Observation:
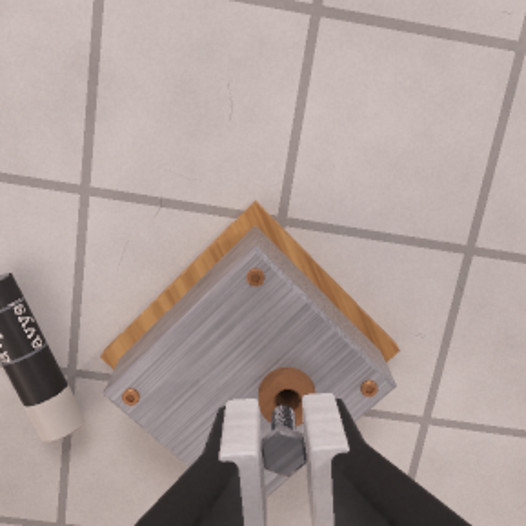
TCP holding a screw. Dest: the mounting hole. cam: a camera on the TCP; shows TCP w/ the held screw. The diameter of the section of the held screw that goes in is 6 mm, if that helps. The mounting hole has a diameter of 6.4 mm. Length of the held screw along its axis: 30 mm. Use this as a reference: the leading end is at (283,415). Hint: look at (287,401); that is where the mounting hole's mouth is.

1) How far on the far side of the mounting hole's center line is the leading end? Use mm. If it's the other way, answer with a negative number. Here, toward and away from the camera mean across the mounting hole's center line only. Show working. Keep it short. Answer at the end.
Leading end at (283,415), mounting hole at (287,401)
Gap along the axis ≈ 3.3 mm
Pushed straight in, it lands at (282,410)
Its miss has a component of 8.0 px further from the camera
Scale that way ≈ 3.51 px/mm
Offset = 8.0 / 3.51 = 2.3 mm
Final answer: 2.3
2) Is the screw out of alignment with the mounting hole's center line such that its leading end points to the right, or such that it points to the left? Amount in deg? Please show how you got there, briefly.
Leading end at (283,415)
20 mm back along its center line: (283,440)
If it were straight, that would be at (286,454)
The difference has a component of 1.7 px to the left
At about 4.4 px/mm, that's 1.7 / 4.4 = 0.4 mm
Its rear end leans asin(0.4 / 20) = 1° that way, so its leading end points to the right
Final answer: 1 deg right
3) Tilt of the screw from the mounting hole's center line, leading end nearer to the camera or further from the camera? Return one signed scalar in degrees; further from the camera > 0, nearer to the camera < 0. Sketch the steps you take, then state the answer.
If it were straight, the screw would be seen about 26° from end-on
It's seen about 16° from end-on
Its rear end leans 26 - 16 = 10° nearer to the camera, so its leading end points further from the camera
Final answer: 10
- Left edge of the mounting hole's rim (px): (275,402)
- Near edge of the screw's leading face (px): (282,404)
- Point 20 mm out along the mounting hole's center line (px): (291,438)
